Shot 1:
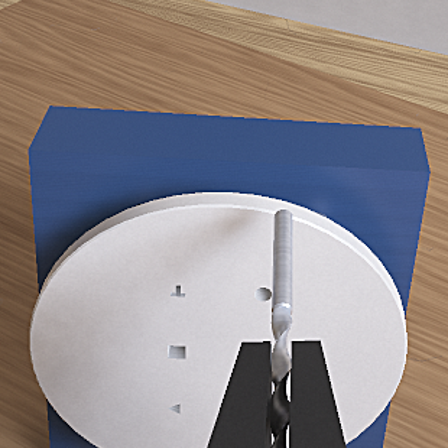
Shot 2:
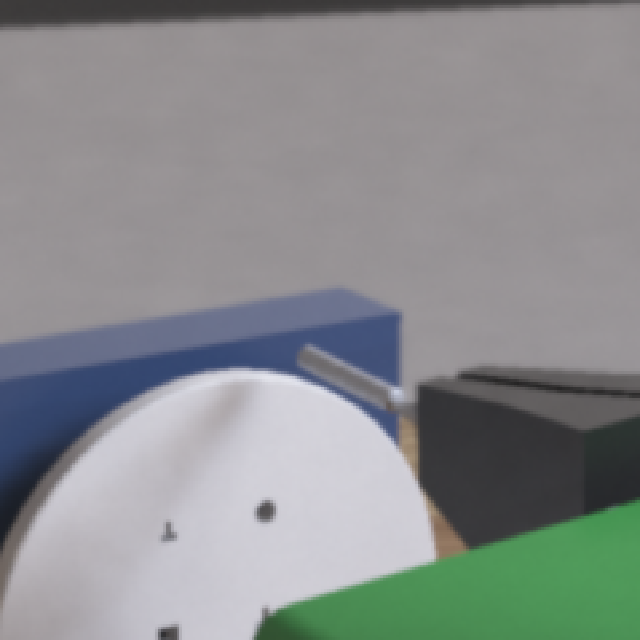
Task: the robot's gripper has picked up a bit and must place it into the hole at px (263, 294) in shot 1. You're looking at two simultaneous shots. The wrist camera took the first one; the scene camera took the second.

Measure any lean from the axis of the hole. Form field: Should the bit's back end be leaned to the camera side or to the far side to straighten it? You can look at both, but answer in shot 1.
The back end should be leaned 2° to the camera side.
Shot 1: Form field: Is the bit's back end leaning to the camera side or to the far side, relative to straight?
The back end leans 2° to the far side.
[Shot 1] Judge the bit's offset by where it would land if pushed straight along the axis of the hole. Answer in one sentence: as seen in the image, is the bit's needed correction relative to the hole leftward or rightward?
Its needed correction is leftward.
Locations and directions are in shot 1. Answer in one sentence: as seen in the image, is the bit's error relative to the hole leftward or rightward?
Its error is rightward.
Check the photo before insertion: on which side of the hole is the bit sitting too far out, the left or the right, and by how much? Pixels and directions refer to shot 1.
The right, 3.3 mm
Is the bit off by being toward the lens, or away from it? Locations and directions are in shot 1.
Toward the lens, 26.0 mm.
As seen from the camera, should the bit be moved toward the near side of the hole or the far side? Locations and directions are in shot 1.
far
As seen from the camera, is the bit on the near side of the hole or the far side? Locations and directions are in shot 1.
near
